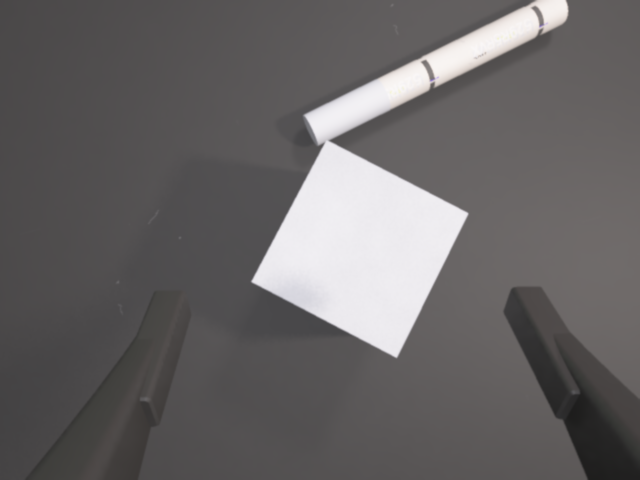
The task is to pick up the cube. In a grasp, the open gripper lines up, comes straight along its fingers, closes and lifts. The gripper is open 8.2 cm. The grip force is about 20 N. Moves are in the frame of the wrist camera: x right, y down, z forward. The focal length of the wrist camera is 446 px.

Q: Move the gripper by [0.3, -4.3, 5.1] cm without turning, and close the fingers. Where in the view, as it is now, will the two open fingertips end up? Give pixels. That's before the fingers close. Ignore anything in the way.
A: [238, 167] and [457, 166]

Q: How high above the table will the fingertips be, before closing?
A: 5.9 cm

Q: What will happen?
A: It slips out of the fingers as they lift.

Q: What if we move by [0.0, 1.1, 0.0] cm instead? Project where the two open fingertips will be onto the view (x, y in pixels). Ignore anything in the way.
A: [189, 347] and [506, 343]

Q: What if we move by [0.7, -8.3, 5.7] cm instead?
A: [250, 66] and [463, 66]
